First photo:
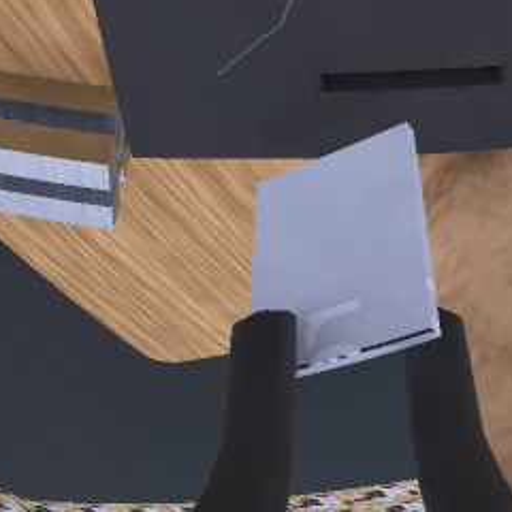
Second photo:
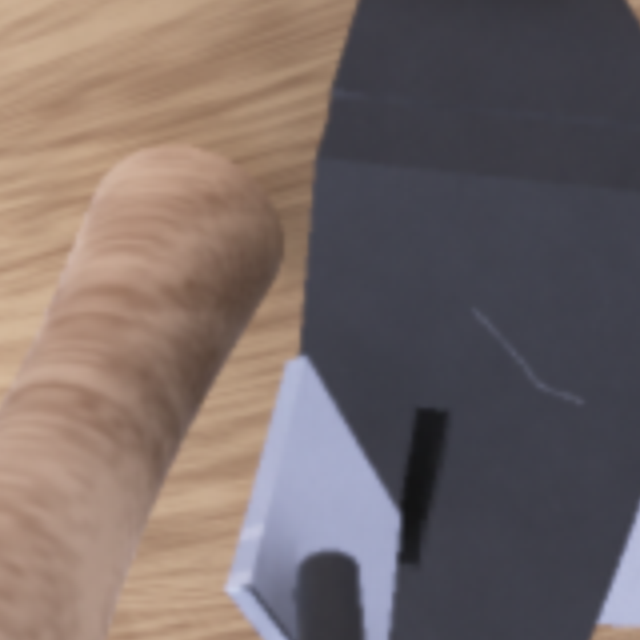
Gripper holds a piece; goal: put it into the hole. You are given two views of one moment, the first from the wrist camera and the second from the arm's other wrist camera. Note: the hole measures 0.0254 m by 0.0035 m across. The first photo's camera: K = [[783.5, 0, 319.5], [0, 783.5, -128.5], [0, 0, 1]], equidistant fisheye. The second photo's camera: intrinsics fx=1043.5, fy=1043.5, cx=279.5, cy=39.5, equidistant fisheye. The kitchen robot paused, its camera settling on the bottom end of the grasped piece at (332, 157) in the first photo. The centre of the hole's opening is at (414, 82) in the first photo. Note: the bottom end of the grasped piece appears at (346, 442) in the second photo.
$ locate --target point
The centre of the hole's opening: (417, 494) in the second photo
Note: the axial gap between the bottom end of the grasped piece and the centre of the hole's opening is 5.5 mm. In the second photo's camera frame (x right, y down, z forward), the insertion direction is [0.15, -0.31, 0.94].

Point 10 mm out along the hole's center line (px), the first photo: (422, 135)
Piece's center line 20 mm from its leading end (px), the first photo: (336, 277)
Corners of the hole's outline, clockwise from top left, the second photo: (416, 410), (448, 413), (417, 568), (389, 565)
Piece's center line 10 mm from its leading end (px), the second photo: (336, 505)
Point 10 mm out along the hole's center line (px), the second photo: (412, 555)
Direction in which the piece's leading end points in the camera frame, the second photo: [0.15, -0.31, 0.94]
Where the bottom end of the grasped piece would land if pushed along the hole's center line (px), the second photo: (351, 411)
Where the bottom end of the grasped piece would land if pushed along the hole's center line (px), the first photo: (332, 129)
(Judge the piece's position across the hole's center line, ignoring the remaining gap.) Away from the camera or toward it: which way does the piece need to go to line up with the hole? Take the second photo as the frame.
away
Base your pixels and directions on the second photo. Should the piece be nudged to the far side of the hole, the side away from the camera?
Yes
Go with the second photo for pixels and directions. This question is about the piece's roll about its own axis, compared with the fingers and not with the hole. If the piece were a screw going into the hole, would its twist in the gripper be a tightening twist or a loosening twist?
It would be a loosening twist of 30 degrees.
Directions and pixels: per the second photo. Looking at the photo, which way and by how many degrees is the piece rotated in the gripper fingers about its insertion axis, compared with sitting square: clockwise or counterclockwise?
counterclockwise, 30°
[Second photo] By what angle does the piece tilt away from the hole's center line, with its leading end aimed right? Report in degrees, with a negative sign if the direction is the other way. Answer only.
0
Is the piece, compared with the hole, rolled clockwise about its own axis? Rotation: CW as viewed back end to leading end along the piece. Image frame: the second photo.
No
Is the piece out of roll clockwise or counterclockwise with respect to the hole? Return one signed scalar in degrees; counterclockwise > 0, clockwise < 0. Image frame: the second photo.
30
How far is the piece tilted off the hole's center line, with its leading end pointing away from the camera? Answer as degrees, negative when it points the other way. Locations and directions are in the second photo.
0
